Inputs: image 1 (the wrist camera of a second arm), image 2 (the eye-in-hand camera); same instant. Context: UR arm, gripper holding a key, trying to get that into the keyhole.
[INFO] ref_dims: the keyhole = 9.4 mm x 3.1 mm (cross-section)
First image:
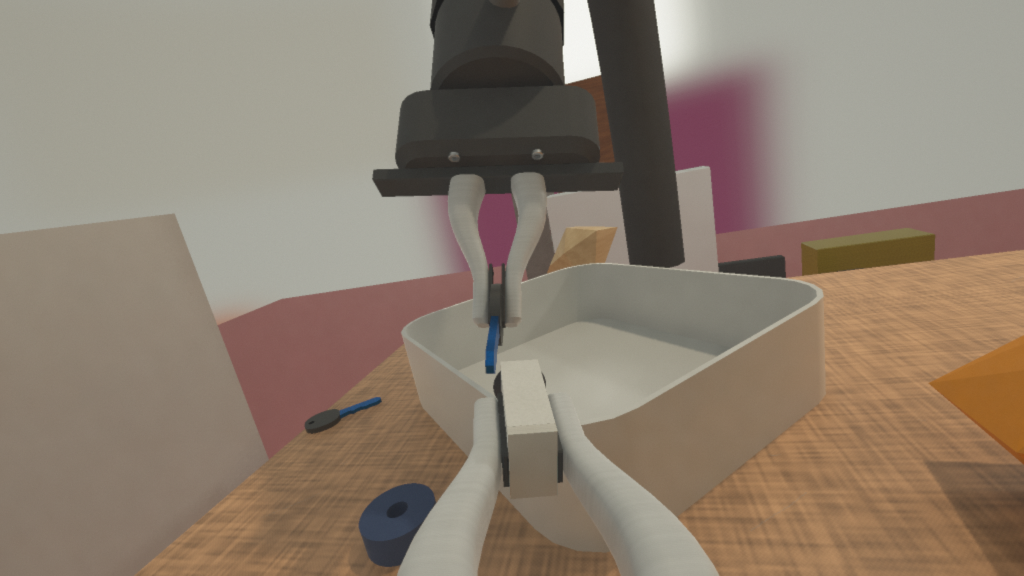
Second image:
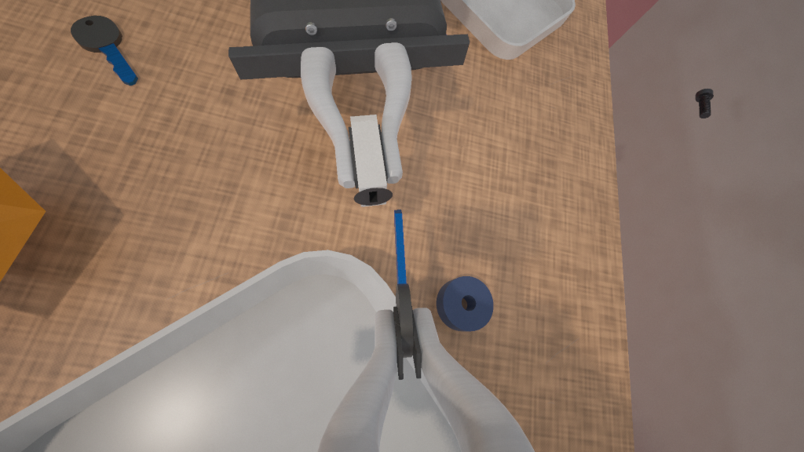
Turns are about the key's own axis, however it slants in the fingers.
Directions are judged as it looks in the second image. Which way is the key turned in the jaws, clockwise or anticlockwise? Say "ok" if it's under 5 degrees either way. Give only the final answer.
ok
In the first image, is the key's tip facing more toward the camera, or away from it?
toward
